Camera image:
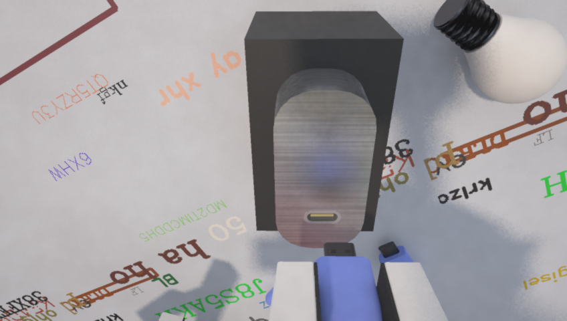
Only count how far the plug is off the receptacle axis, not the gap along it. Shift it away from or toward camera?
Toward
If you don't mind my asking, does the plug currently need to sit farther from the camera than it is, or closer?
closer
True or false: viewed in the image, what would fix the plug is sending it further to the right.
False
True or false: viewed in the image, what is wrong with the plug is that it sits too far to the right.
True
